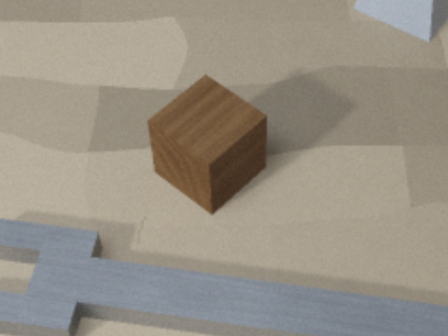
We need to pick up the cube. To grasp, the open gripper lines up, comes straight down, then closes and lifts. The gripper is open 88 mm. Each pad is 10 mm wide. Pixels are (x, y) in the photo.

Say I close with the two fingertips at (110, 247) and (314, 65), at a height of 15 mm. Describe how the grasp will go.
It's held firmly, and lifts cleanly.
